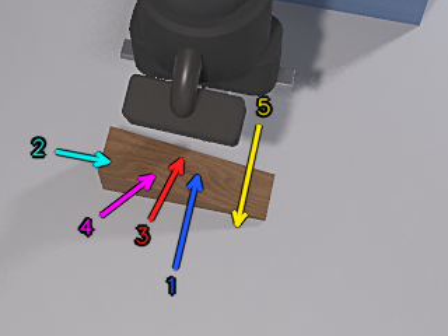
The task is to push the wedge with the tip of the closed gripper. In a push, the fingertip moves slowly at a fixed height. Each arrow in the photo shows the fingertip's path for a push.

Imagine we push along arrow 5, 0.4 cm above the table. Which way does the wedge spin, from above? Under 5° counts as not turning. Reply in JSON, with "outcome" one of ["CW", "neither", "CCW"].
{"outcome": "CW"}
